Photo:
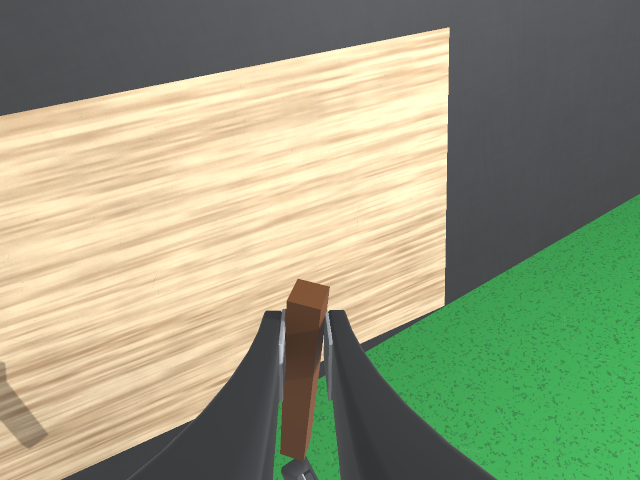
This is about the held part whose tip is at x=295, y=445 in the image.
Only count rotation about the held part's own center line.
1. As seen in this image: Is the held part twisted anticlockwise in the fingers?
no
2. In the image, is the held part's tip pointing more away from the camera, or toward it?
away
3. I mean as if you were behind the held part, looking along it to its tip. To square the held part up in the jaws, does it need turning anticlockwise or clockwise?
anticlockwise
